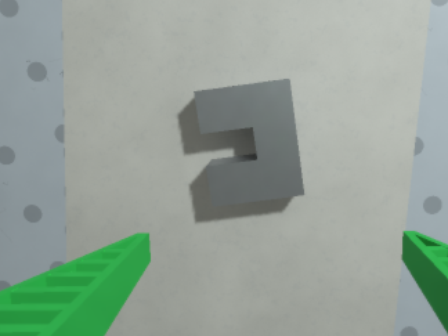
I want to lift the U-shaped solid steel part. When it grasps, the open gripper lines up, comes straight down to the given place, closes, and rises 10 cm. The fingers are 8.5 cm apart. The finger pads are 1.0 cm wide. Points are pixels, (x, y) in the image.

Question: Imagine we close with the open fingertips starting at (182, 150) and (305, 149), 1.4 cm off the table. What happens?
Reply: It's held firmly, and lifts cleanly.
